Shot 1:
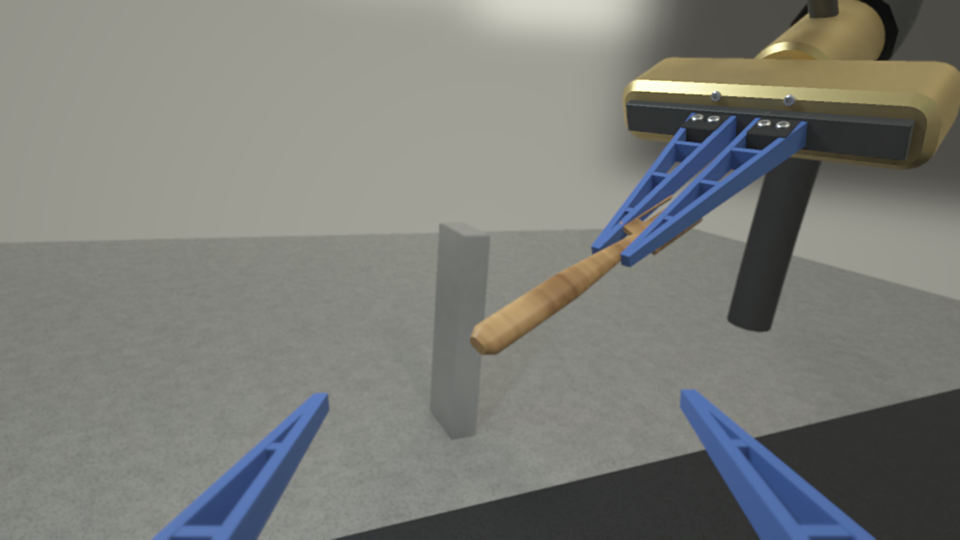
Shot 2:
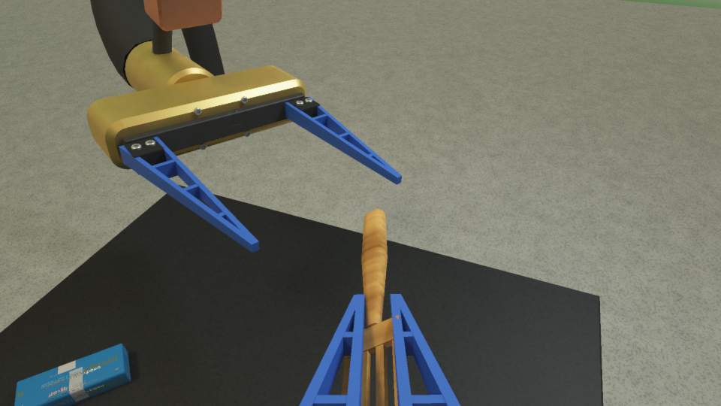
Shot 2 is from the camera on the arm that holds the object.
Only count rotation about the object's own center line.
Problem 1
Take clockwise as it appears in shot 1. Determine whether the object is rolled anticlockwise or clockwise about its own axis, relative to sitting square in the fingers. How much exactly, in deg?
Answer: 27 degrees clockwise

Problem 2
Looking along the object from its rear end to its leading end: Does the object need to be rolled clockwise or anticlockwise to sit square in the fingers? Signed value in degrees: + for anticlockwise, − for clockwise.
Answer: -27

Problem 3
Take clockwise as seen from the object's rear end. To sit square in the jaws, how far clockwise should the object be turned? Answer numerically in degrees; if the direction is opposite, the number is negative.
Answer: 27

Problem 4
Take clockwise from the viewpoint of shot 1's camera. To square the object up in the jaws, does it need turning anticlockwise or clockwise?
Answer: anticlockwise

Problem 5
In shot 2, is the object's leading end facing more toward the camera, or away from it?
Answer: away
